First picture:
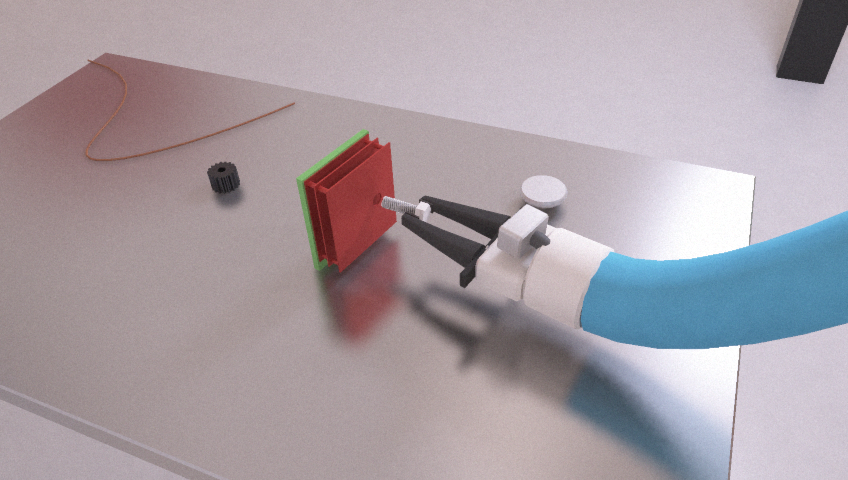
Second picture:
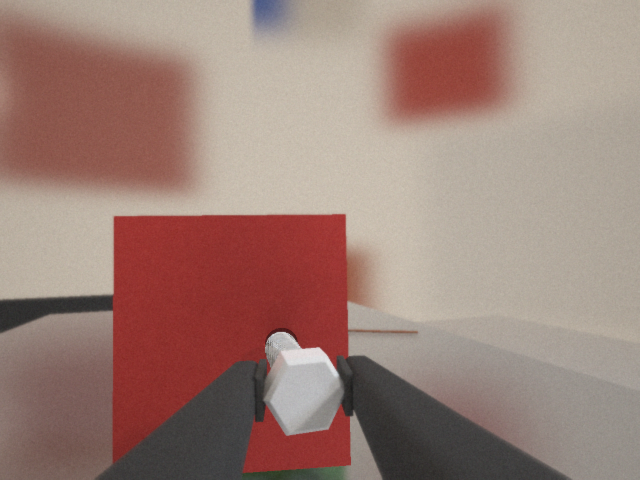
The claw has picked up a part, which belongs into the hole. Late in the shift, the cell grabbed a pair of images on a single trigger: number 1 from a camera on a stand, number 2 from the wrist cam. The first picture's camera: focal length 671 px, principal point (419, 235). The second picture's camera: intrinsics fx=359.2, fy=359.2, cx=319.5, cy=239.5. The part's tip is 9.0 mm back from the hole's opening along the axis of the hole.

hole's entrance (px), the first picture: (377, 199)
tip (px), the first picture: (384, 201)
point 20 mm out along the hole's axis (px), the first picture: (393, 206)
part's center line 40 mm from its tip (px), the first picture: (420, 212)
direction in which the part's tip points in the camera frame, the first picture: [-0.90, -0.28, 0.34]
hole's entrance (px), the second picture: (281, 344)
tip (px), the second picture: (280, 347)
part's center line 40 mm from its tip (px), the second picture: (302, 386)
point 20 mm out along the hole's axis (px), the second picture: (280, 359)
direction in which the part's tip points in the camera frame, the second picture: [-0.25, 0.03, 0.97]
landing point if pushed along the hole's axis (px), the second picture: (281, 341)
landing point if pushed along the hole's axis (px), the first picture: (376, 198)

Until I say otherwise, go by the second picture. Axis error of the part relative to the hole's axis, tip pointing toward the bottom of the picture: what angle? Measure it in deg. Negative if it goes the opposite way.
-1

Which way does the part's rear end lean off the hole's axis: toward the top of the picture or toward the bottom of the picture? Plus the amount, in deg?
down, 1°

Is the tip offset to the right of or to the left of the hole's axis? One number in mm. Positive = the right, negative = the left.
-0.1

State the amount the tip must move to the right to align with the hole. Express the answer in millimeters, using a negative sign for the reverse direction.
0.1

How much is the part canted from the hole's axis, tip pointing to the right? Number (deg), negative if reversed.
-10

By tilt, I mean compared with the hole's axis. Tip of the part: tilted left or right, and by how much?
Left by 10°

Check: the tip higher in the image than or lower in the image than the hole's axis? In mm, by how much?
higher, 1.2 mm

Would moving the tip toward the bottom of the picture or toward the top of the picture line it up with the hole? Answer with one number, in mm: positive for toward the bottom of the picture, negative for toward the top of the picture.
1.2

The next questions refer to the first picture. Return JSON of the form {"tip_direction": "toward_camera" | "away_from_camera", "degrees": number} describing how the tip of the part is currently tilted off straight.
{"tip_direction": "toward_camera", "degrees": 7}

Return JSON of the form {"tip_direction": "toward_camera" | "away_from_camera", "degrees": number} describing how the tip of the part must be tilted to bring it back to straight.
{"tip_direction": "away_from_camera", "degrees": 7}
